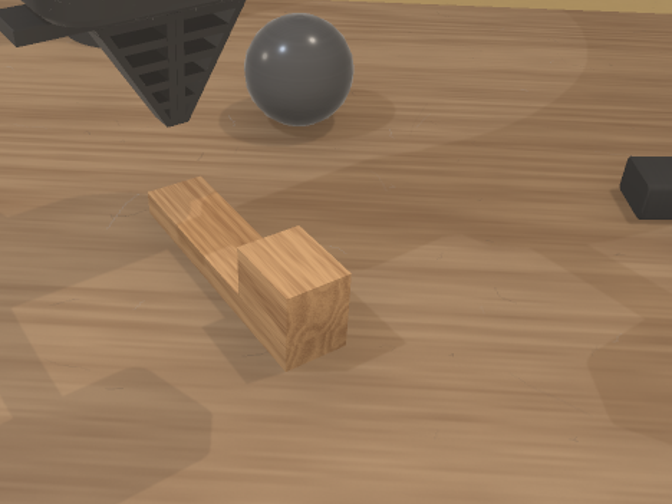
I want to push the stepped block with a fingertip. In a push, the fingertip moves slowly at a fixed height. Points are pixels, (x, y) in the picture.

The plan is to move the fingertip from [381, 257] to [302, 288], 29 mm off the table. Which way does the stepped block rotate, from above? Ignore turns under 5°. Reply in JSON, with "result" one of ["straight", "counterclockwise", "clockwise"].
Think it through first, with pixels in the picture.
In the picture, it goes mostly left.
The center of mass is at [256, 269]. Projected to the push's height, it's at [256, 237].
The push's line passes below the center of mass.
Pushing left, below the center of mass, turns it clockwise.
Answer: {"result": "clockwise"}
